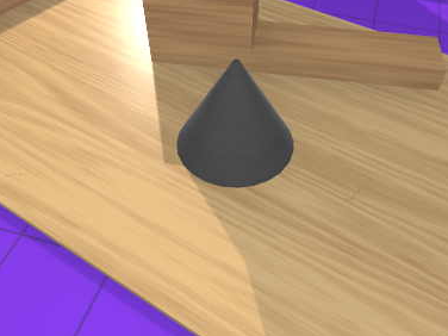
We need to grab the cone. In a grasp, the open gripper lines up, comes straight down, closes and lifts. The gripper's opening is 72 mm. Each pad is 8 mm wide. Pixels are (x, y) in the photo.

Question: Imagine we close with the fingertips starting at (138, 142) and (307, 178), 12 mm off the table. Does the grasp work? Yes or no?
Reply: No
